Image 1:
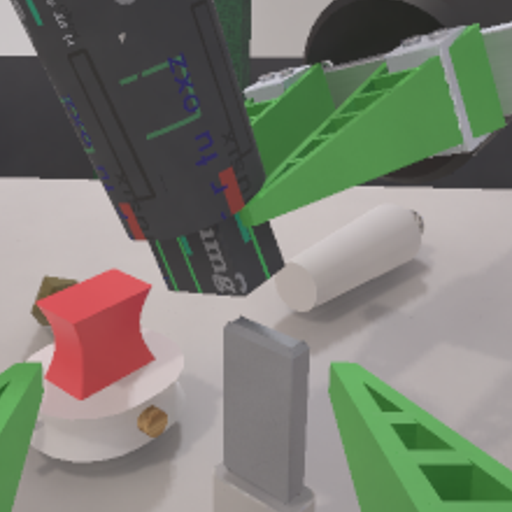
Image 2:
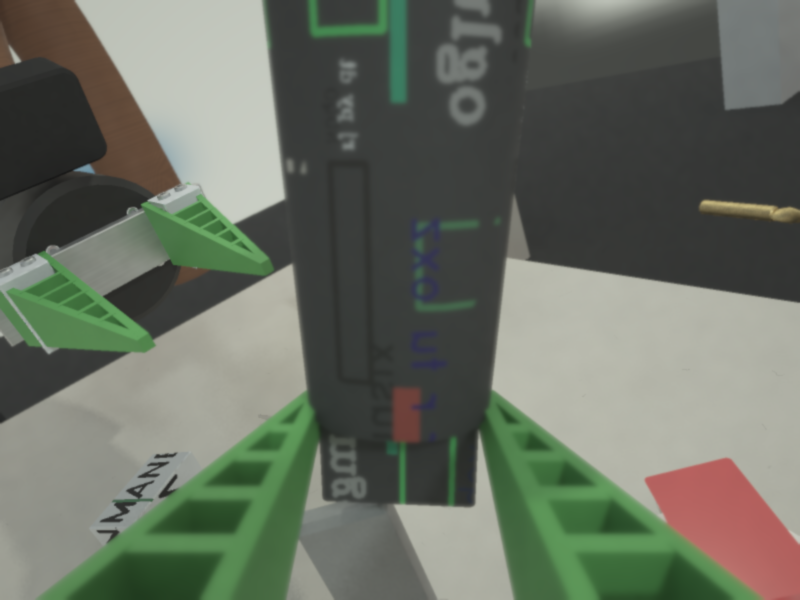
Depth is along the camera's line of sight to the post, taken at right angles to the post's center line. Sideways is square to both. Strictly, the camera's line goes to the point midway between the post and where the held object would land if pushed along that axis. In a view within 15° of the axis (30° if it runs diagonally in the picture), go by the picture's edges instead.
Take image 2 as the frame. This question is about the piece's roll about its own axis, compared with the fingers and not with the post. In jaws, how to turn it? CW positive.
-3.8°
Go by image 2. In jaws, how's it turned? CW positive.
+3.8°
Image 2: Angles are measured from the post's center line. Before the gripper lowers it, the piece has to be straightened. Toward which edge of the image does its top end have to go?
Left
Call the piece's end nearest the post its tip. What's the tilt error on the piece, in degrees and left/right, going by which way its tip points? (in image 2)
20.6° left
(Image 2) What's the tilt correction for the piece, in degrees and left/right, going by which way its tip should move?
20.6° right
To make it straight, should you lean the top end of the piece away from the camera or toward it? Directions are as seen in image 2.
toward
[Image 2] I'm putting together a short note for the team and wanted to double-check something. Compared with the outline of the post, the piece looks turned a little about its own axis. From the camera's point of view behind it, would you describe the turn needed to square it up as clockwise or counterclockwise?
Counterclockwise
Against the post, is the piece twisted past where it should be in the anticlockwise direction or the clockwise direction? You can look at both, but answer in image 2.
clockwise
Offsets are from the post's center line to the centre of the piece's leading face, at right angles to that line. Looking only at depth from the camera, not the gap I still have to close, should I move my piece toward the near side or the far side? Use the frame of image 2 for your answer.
Toward the far side.
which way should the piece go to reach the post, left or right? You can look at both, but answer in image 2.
left
